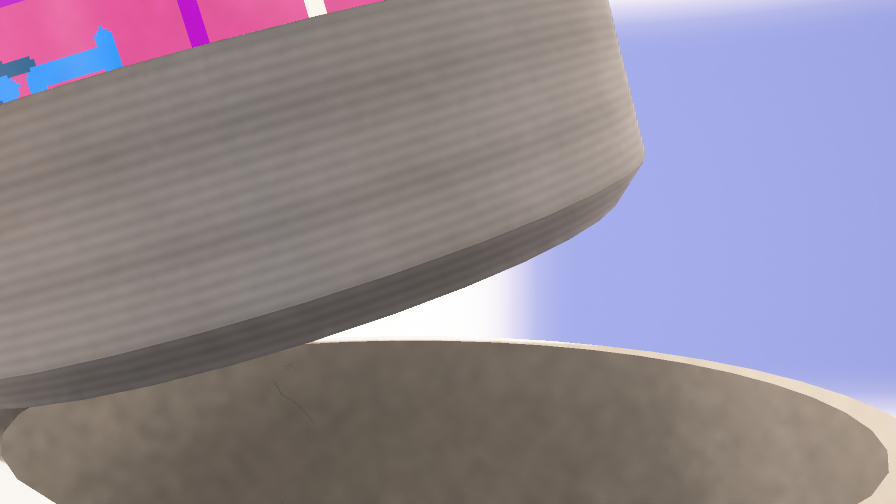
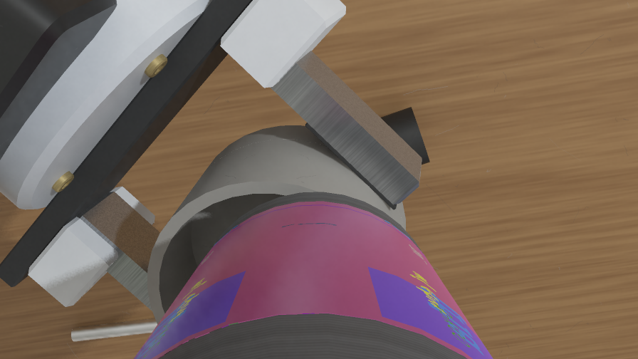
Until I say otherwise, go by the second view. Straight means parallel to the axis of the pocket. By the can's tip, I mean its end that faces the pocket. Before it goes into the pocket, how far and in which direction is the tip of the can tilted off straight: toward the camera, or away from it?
17.5° away from the camera
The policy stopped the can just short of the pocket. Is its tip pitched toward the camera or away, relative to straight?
Its tip is pitched away from the camera.
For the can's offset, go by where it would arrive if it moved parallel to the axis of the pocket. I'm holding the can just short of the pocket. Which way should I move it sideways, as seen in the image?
Left.
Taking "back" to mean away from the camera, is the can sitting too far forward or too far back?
too far forward
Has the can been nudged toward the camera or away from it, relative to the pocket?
Toward it
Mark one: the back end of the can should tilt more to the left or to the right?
left
